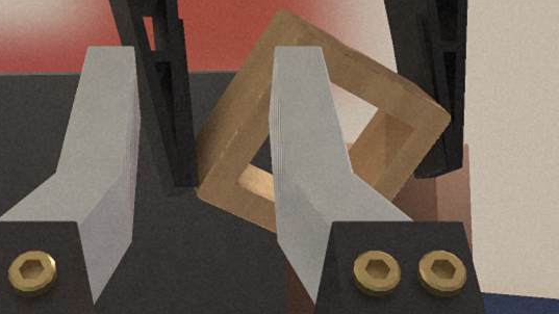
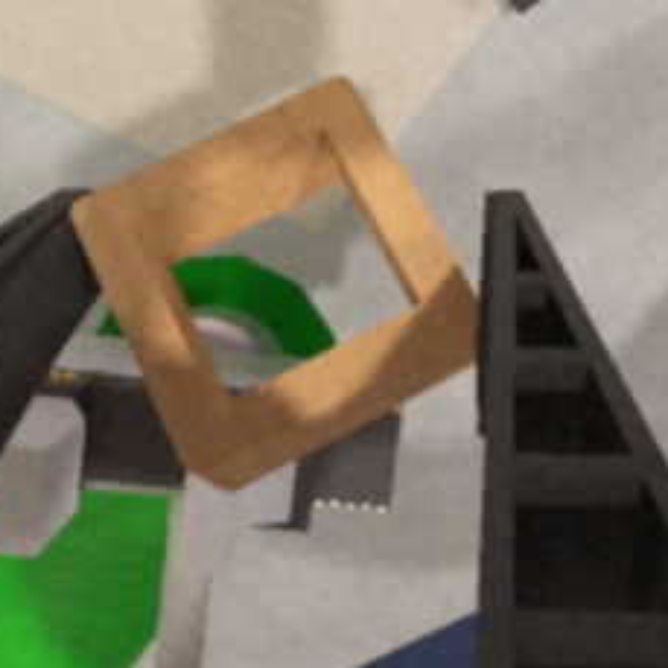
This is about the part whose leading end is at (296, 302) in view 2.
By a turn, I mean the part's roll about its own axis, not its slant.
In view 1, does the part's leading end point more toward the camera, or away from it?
Toward
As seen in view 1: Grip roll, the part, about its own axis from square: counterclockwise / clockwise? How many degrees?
Clockwise, 29.7°
